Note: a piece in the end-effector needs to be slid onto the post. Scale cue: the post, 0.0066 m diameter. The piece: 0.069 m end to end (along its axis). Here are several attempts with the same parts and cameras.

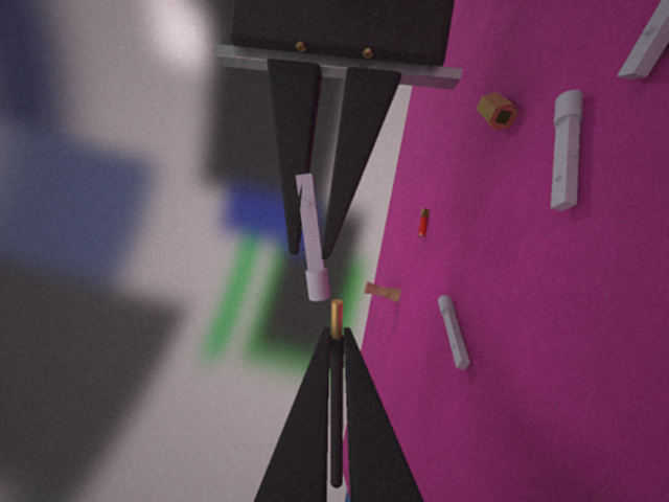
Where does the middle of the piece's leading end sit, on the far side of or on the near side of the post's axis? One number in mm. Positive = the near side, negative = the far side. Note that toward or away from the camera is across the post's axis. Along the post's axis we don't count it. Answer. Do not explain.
-1

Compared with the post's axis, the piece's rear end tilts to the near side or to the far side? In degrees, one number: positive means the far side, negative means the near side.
+7

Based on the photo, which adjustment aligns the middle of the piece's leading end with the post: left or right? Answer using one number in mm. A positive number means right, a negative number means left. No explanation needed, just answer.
+10
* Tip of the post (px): (336,301)
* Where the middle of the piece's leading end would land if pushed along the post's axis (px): (319,301)
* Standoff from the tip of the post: 2 mm

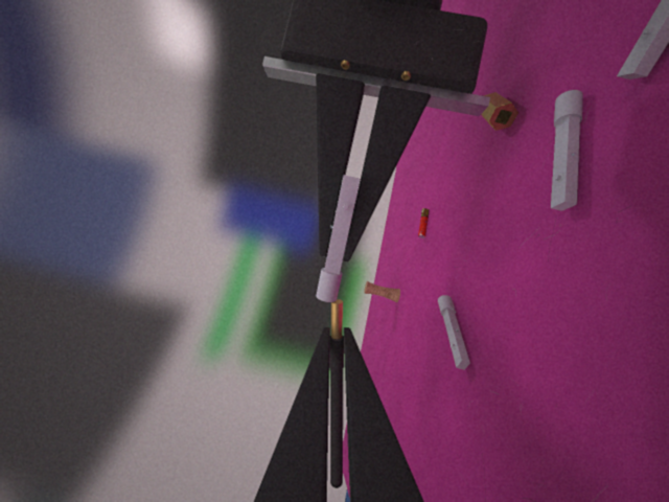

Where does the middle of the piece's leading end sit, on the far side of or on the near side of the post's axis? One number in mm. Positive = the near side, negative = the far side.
-2

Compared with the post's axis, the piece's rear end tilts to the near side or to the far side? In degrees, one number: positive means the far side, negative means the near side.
+1

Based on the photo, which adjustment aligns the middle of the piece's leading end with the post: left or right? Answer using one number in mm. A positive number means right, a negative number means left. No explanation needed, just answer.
+6
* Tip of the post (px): (336,301)
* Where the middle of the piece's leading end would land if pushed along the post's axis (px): (326,300)
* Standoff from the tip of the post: 1 mm

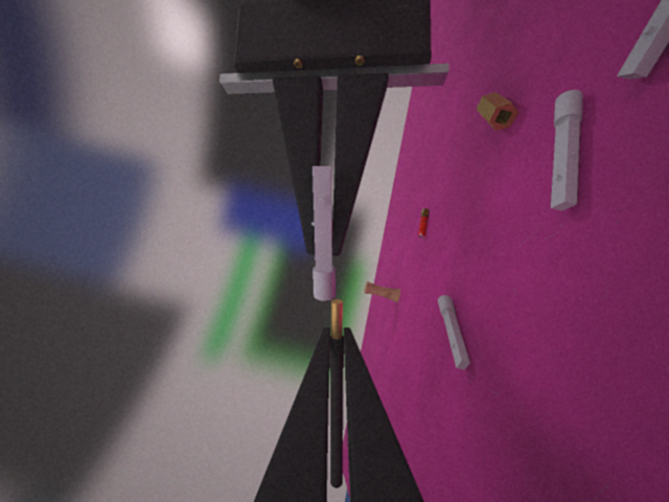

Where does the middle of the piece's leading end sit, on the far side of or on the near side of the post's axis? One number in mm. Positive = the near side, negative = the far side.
+2

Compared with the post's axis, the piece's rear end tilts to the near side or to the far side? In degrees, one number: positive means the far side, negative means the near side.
-5

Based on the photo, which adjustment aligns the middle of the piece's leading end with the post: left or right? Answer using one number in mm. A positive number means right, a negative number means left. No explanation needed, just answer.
+7
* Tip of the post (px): (336,301)
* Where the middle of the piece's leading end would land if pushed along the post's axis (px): (324,303)
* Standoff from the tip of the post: 5 mm

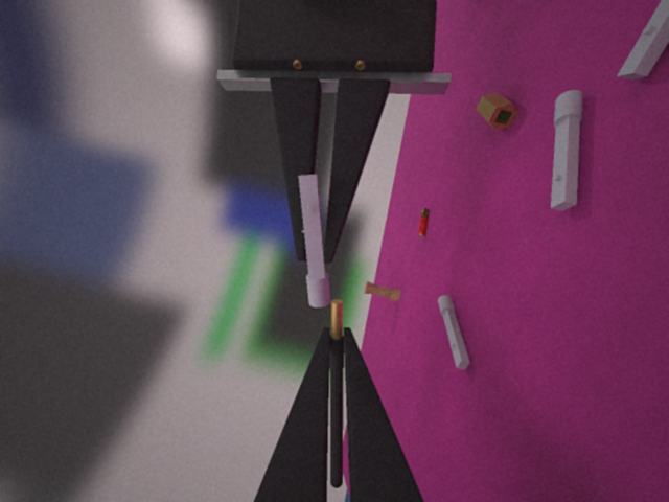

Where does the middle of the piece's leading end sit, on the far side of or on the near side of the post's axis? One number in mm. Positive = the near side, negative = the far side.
+3

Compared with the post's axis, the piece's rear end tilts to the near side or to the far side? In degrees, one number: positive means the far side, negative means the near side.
-3

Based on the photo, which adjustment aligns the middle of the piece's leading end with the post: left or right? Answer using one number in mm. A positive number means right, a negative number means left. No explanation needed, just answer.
+10
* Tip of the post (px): (336,301)
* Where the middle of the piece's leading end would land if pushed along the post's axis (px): (319,303)
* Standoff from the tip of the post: 1 mm

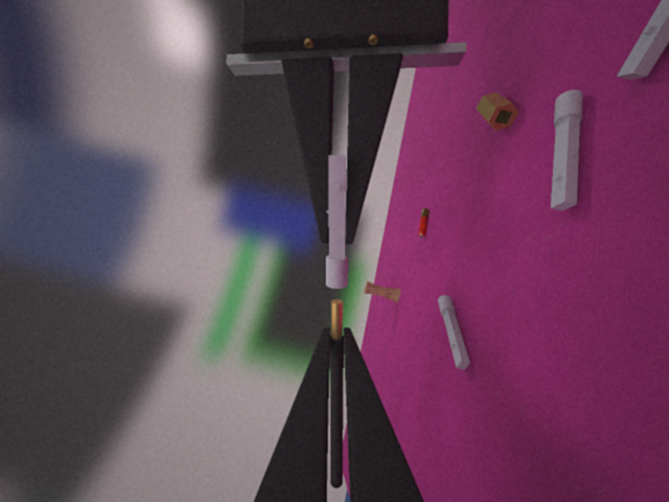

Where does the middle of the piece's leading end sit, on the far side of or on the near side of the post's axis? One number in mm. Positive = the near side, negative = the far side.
0

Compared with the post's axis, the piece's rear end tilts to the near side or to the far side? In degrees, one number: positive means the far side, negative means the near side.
0

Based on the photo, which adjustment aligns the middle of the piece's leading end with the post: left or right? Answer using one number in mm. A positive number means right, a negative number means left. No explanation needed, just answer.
0
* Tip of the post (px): (336,301)
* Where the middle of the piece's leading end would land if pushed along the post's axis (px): (336,301)
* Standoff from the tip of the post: 10 mm

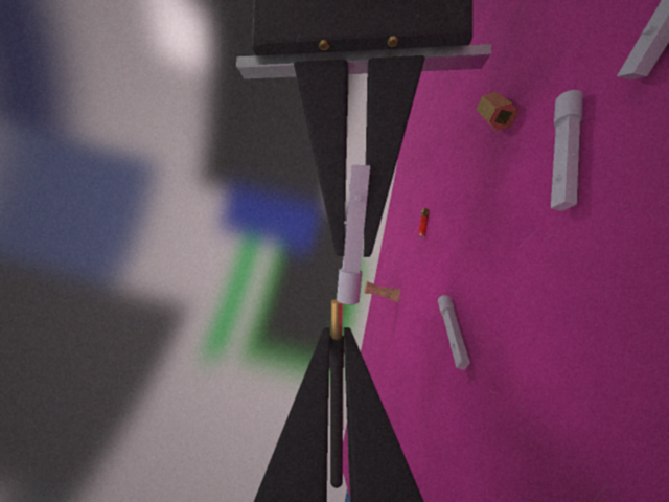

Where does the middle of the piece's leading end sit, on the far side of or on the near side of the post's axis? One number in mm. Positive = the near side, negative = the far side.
+11

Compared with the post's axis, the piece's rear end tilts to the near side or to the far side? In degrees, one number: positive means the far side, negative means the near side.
+5

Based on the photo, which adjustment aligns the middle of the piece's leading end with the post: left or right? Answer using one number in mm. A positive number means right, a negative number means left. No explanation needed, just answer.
-6
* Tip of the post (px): (336,301)
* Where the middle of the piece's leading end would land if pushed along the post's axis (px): (347,309)
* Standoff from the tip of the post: 5 mm

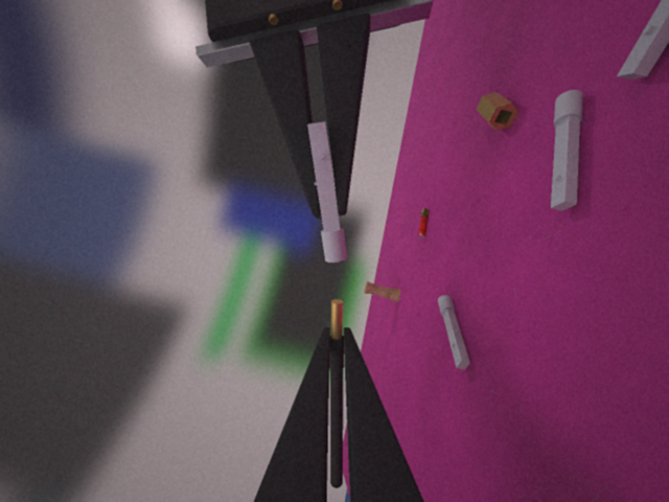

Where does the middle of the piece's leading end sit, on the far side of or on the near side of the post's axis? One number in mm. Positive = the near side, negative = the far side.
+2

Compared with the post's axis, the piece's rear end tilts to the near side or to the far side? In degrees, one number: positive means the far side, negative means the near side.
+1

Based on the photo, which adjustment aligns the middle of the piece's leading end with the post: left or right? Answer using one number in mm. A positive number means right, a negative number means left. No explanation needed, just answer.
0
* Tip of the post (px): (336,301)
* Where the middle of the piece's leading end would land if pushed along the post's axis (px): (336,303)
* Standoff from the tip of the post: 25 mm

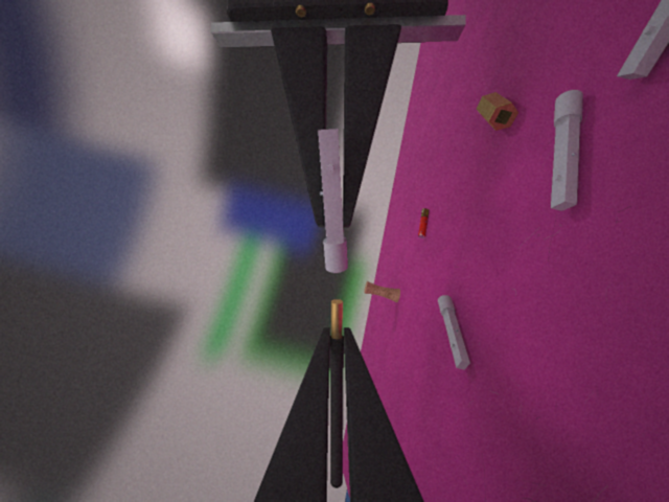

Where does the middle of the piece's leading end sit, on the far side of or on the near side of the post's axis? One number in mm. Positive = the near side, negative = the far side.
+2

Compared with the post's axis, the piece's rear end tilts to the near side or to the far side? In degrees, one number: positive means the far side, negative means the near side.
-11

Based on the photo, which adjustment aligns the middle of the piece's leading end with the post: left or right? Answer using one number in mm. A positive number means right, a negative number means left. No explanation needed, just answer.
0
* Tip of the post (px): (336,301)
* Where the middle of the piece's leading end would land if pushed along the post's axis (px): (336,303)
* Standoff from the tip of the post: 21 mm
